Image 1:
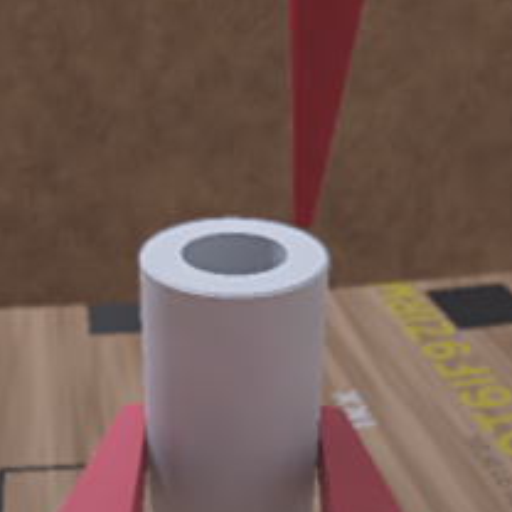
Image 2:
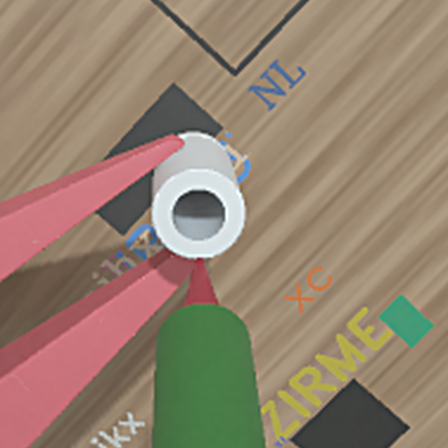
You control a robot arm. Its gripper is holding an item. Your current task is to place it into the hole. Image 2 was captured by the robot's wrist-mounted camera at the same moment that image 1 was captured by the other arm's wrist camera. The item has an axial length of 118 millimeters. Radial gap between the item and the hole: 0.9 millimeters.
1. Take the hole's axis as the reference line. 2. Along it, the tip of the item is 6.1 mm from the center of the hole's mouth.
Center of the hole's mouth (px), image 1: [234, 252]
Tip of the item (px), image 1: [302, 223]
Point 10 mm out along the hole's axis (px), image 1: [235, 171]
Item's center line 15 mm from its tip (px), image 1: [316, 91]
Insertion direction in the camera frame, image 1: [-0.02, 0.97, 0.26]
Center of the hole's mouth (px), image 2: [198, 215]
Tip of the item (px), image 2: [199, 261]
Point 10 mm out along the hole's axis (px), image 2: [200, 227]
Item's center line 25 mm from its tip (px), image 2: [201, 311]
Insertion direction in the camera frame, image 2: [-0.06, -0.33, 0.94]
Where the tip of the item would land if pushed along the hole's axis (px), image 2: [198, 252]
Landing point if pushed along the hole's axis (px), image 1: [300, 273]

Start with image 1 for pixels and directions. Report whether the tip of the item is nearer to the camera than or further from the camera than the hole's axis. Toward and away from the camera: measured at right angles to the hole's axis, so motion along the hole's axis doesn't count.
Nearer

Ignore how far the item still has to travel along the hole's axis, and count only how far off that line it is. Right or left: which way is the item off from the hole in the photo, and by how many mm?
Right, 7.6 mm

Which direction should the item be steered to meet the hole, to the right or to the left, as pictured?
It should be steered to the left.

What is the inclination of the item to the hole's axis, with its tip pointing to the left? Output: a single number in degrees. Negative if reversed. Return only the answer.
4

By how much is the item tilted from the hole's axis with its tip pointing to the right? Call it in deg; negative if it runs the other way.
-4

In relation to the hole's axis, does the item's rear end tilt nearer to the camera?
Yes

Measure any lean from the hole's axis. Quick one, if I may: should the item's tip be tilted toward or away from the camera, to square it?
Toward

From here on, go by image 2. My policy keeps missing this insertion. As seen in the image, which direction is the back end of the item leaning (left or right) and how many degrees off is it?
Left, 2 degrees
